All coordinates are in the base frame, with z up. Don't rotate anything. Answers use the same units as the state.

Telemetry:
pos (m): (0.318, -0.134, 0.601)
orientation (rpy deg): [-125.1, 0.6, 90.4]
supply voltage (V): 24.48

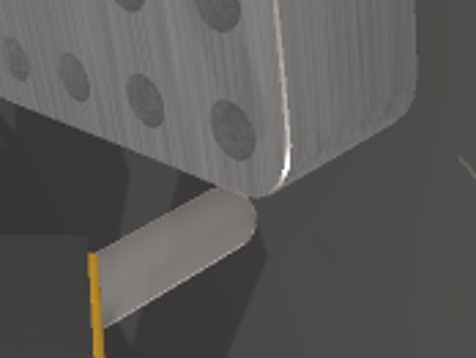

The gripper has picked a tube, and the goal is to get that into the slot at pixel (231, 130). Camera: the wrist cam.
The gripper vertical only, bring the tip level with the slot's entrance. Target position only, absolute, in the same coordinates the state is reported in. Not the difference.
(0.318, -0.134, 0.595)
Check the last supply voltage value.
24.48 V
